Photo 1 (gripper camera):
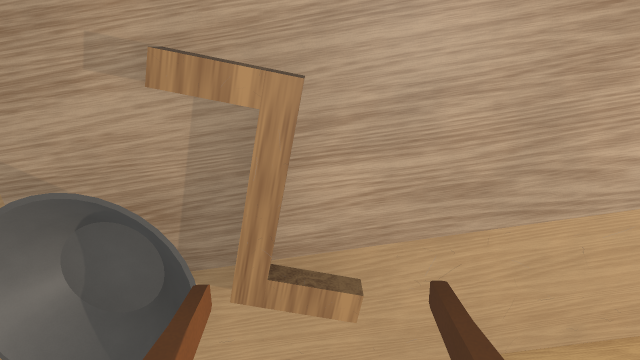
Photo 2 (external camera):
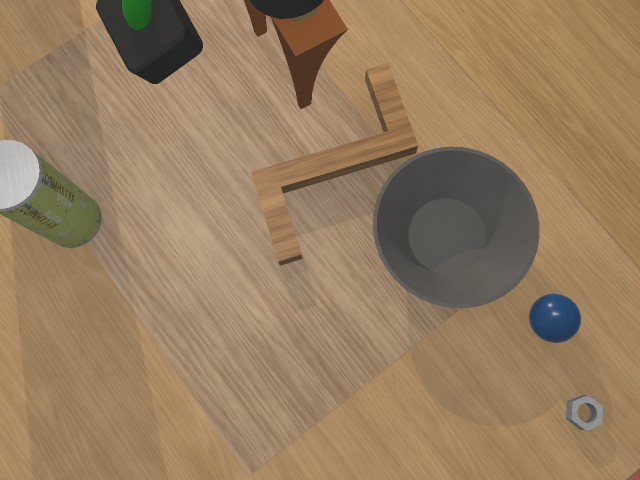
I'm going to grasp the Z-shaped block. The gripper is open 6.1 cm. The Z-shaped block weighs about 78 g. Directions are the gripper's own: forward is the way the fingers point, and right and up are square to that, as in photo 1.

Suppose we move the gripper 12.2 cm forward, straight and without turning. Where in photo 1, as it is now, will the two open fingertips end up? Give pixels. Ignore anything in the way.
[263, 168] and [373, 167]

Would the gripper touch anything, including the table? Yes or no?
No
